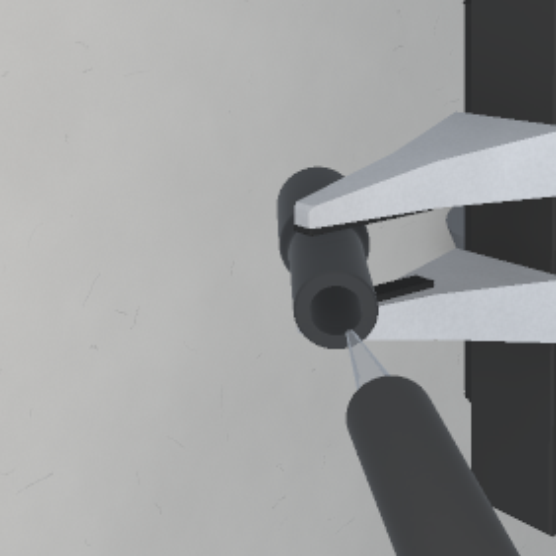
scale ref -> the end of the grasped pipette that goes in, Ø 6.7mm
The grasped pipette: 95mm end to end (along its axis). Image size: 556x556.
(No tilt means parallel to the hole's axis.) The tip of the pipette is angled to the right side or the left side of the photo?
It is angled to the left side.
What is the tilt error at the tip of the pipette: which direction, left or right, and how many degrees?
Left, 6°
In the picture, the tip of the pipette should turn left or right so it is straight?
right
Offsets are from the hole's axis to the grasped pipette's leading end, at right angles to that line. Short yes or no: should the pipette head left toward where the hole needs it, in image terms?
Yes
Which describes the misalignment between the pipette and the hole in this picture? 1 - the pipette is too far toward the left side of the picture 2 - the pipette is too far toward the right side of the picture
2
